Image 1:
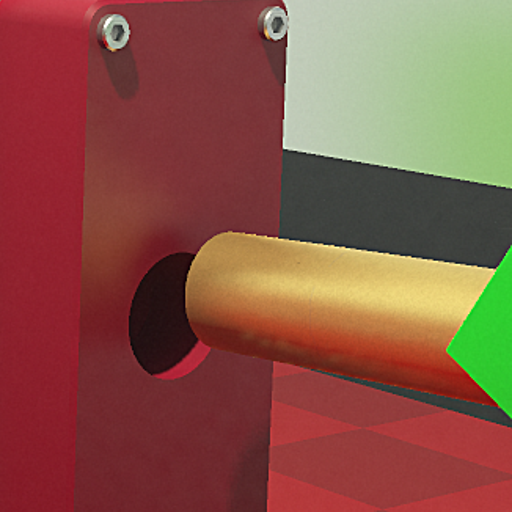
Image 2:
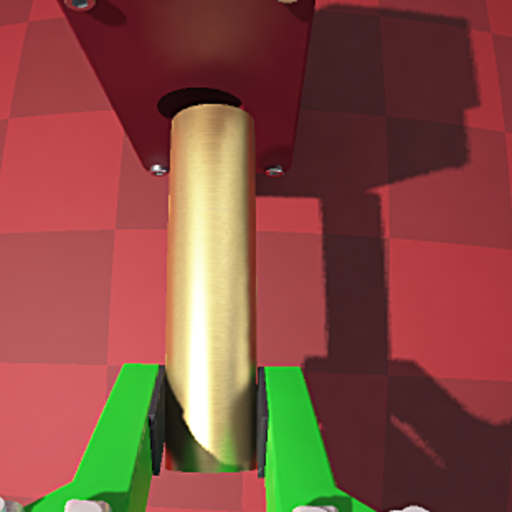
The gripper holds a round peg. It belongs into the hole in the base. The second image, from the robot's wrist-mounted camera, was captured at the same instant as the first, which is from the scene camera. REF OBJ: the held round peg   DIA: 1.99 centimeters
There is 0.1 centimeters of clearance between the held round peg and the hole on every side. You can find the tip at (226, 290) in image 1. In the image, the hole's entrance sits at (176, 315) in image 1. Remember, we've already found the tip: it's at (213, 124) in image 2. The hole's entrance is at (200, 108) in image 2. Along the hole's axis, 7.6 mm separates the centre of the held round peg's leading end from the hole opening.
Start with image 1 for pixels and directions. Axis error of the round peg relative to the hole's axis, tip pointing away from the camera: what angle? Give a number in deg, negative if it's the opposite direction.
-1
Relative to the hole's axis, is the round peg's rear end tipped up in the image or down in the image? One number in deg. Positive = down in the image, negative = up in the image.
-3
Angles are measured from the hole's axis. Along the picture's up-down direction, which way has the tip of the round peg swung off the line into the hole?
Downward
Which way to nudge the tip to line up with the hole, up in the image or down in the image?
Down
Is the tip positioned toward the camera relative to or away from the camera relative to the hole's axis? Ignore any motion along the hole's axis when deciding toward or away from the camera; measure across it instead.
Away
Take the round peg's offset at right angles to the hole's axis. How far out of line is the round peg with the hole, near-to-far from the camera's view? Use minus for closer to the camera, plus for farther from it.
+2.2 mm
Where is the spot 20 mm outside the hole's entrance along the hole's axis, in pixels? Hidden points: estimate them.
(264, 340)
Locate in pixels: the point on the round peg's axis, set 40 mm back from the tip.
(424, 325)
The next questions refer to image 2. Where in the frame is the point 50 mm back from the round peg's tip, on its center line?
(211, 327)
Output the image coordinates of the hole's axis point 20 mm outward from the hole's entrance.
(196, 179)
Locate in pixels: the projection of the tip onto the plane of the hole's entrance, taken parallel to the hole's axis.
(214, 98)
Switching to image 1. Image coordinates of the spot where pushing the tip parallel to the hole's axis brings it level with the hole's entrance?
(193, 282)
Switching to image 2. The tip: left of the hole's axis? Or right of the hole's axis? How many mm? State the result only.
Right, 3.3 mm
